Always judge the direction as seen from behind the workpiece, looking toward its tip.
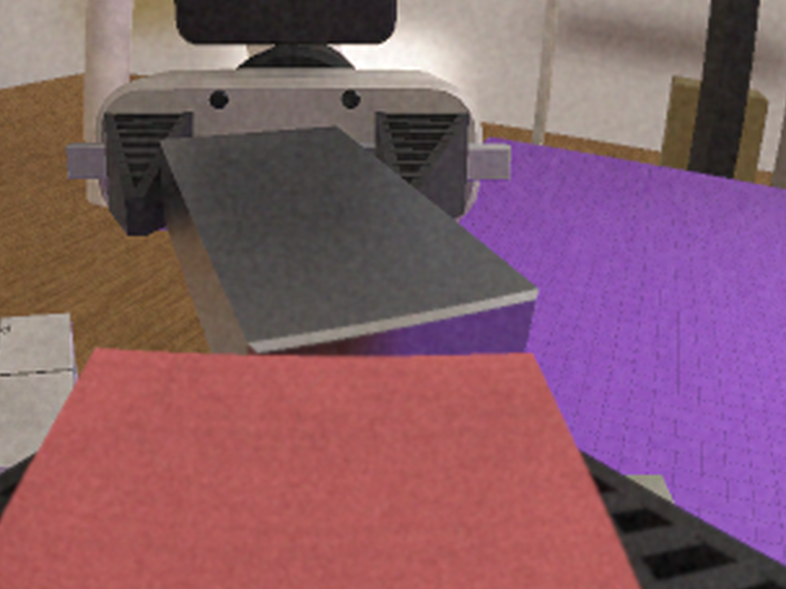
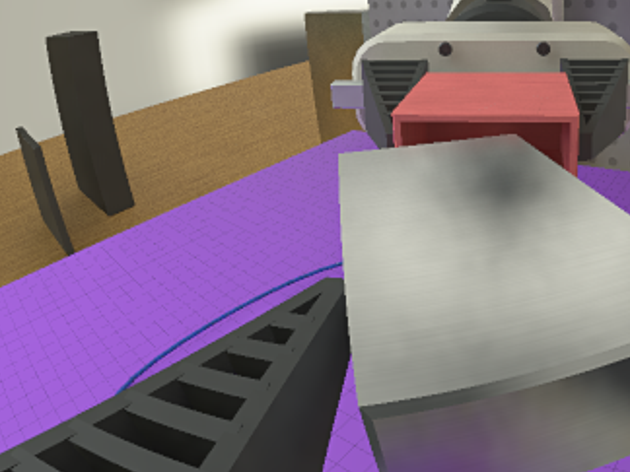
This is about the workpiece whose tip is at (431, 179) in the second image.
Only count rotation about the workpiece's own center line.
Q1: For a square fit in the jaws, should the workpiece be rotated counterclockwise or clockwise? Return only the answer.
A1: clockwise
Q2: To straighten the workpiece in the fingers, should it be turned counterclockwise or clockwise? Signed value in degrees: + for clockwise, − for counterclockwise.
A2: +2
